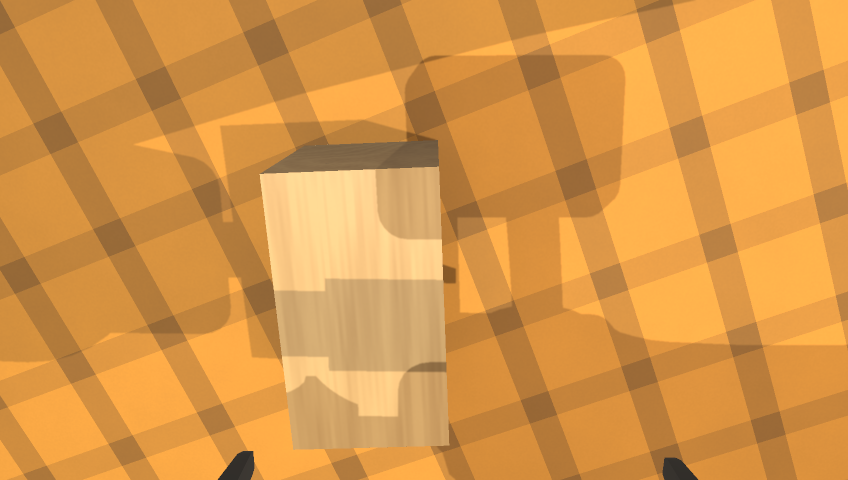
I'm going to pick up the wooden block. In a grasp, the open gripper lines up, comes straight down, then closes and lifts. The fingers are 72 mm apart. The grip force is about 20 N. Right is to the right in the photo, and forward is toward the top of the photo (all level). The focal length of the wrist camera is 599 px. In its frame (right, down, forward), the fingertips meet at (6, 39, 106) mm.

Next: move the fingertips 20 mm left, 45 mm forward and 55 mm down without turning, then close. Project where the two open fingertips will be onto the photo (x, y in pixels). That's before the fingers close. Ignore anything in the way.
(223, 158) and (518, 160)

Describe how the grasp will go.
It's held firmly, and lifts cleanly.

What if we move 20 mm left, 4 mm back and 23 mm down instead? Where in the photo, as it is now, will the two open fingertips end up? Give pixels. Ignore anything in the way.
(195, 405) and (530, 410)
